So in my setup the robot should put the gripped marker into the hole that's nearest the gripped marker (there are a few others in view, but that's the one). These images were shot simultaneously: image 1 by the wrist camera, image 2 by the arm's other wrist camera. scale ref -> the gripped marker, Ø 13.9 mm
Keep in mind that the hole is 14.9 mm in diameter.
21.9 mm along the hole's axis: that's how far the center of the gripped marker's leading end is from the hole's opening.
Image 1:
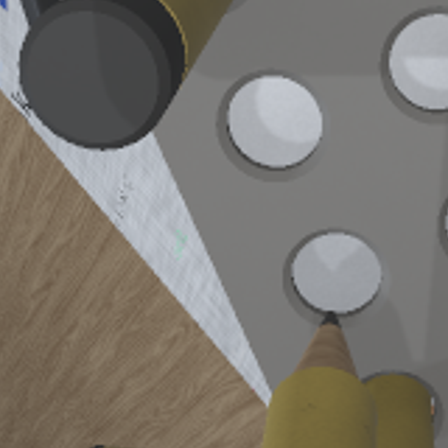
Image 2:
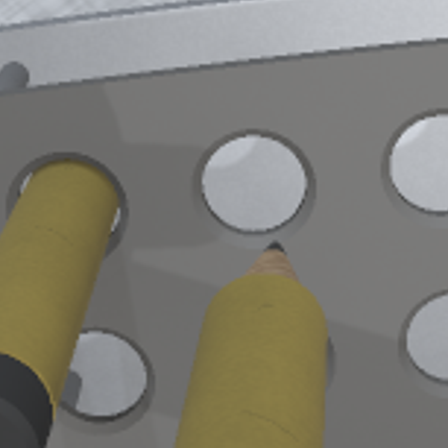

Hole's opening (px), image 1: [336, 279]
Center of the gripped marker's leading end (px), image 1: [331, 314]
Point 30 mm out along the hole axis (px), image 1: [328, 358]
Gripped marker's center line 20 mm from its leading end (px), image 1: [325, 379]
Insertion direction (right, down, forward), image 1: [0.00, -0.46, 0.89]
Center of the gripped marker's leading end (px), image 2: [275, 246]
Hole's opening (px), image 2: [253, 189]
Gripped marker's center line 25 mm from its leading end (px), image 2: [266, 317]
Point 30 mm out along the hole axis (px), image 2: [250, 261]
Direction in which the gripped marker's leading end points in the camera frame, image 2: [0.09, -0.38, 0.92]
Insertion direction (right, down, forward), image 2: [0.05, -0.38, 0.92]
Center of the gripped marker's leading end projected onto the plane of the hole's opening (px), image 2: [275, 195]
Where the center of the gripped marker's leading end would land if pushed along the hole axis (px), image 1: [336, 261]
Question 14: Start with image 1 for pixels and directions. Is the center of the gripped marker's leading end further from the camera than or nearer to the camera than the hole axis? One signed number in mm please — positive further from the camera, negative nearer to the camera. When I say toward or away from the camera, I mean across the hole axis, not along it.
-3.2
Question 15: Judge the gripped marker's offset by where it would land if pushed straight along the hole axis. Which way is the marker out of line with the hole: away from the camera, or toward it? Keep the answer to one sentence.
It is out of line toward the camera.
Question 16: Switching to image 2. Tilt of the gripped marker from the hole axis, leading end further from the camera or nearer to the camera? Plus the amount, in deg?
0°
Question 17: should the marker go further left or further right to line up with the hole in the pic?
further left
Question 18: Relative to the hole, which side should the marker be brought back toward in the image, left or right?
Left
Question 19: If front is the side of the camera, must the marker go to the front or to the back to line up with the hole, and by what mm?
To the front, 0.8 mm.
